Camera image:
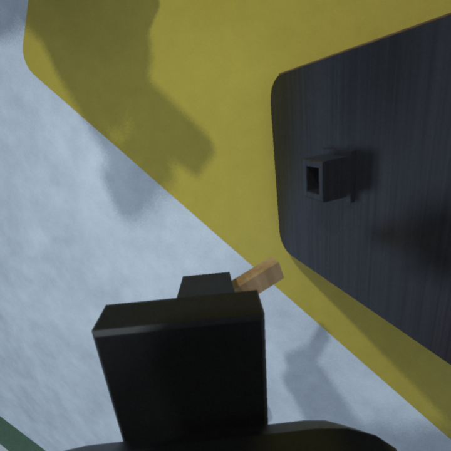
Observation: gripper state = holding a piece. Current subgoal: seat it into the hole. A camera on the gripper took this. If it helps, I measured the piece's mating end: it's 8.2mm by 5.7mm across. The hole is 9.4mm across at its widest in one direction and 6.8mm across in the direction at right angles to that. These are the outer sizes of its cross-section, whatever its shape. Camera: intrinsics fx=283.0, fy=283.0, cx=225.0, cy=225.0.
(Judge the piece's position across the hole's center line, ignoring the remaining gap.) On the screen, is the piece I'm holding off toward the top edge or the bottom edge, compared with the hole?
bottom

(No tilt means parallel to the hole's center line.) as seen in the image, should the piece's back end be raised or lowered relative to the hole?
it should be raised.

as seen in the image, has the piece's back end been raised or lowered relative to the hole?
it's been lowered.

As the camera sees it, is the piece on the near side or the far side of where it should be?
the far side

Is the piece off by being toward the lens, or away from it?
Away from the lens, 19.1 mm.

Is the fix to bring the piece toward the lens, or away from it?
Toward the lens, 19.1 mm.

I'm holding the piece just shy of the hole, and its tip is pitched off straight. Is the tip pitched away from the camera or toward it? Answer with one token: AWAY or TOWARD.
TOWARD
